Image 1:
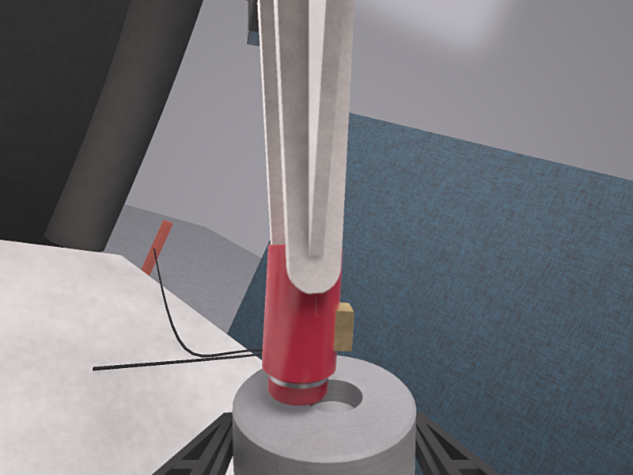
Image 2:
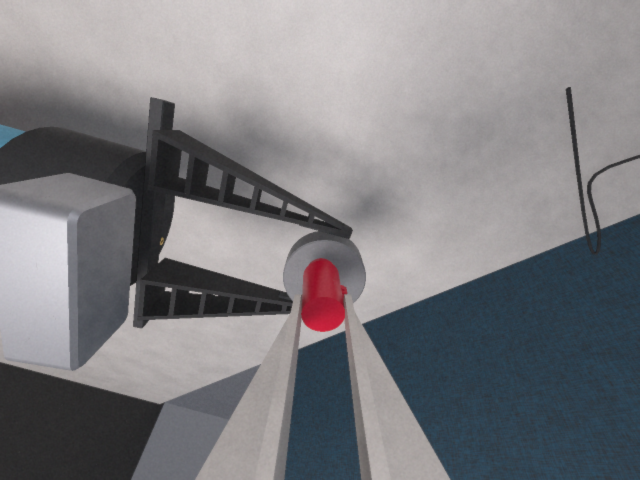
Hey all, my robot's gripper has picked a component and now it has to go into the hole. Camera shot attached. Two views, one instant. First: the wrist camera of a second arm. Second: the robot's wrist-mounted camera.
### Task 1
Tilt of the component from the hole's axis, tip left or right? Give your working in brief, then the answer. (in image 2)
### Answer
Tip at (320, 269)
30 mm back along its center line: (322, 305)
If it were straight, that would be at (320, 301)
The difference has a component of 2.7 px right
At about 2.3 px/mm, that's 2.7 / 2.3 = 1.2 mm
Its tail end leans asin(1.2 / 30) = 2° that way, so its tip points left
Final answer: left
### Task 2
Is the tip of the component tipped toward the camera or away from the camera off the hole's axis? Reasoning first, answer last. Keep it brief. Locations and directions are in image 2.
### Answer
If it were straight, the component would be seen about 27° from end-on
It's seen about 31° from end-on
Its tail end leans 31 - 27 = 4° away from the camera, so its tip points toward the camera
Final answer: toward
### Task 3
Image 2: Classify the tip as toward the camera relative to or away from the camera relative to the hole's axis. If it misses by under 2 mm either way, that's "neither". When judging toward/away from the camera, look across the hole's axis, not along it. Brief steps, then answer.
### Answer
Image 2: tip at (320, 269), hole at (320, 282)
Image 1: tip at (297, 390), hole at (333, 394)
Let g be the gap along the axis, d the offset away from image 2's camera, and s the offset to the right in image 2
s ≈ -0.2 mm
In image 2 it looks -6.8 mm out along the axis: 0.5 g + 0.87 d = -6.8
In image 1 it looks 0.7 mm out along the axis: 0.87 g + 0.16 d + 0.47 s = 0.7
Solving: g = 2.6 mm, d = -9.3 mm
Final answer: toward
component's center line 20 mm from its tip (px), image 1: (302, 310)
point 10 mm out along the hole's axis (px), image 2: (320, 292)
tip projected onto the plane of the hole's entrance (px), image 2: (320, 267)
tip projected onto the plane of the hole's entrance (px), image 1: (297, 400)
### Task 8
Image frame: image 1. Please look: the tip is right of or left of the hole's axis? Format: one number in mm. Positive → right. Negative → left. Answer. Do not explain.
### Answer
-9.0
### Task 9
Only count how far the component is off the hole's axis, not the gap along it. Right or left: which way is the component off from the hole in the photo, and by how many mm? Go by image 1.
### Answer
Left, 9.0 mm
